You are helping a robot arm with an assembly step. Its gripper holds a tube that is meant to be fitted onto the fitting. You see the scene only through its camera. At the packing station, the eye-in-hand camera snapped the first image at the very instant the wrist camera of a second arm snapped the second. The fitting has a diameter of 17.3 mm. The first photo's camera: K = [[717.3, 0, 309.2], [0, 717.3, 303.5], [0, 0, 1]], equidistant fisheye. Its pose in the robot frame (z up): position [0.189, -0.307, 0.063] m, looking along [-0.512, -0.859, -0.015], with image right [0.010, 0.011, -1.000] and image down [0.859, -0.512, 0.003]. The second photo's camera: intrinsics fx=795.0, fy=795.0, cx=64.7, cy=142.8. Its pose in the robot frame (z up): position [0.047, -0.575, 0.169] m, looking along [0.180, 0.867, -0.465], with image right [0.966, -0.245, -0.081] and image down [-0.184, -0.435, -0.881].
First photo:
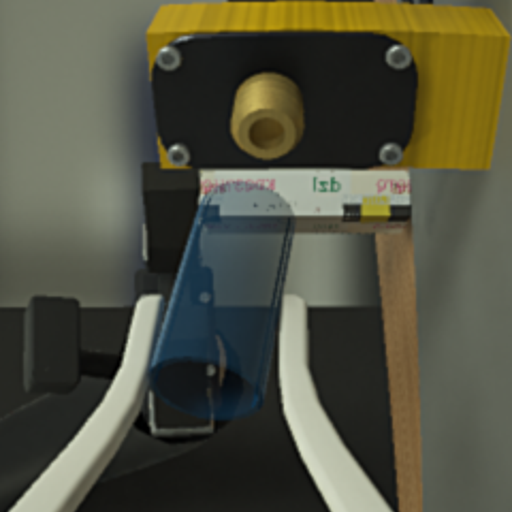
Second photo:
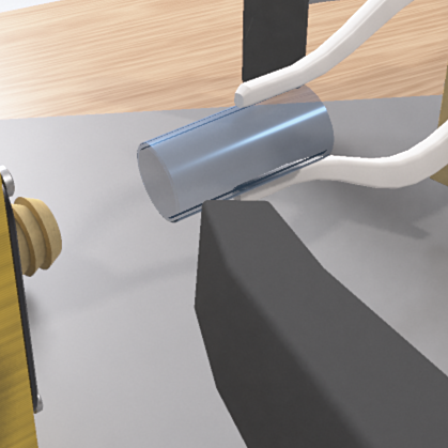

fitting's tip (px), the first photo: [266, 134]
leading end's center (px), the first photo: [247, 217]
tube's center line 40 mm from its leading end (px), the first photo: [207, 380]
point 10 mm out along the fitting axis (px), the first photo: [265, 155]
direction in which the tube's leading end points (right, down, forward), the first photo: [0.12, -0.78, 0.62]
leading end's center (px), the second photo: [156, 183]
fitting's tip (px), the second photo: [46, 227]
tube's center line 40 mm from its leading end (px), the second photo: [300, 123]
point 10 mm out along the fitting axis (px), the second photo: [83, 212]
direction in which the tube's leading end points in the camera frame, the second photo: [-0.91, 0.35, -0.23]
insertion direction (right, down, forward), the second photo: [-0.85, 0.31, -0.43]
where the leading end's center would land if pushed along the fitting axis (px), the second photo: [55, 224]
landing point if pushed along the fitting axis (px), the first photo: [253, 150]
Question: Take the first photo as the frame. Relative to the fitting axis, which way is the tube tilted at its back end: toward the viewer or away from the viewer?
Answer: away
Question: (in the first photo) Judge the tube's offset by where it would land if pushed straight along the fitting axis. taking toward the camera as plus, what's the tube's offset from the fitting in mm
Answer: -4.8 mm
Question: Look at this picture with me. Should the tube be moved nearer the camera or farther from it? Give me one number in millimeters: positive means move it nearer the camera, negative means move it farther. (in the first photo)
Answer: +4.8 mm
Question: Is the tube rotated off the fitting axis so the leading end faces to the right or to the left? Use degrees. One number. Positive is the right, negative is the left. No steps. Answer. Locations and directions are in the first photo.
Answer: 6.2
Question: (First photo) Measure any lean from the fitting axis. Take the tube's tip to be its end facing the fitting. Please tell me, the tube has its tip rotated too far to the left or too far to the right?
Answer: Too far to the right.
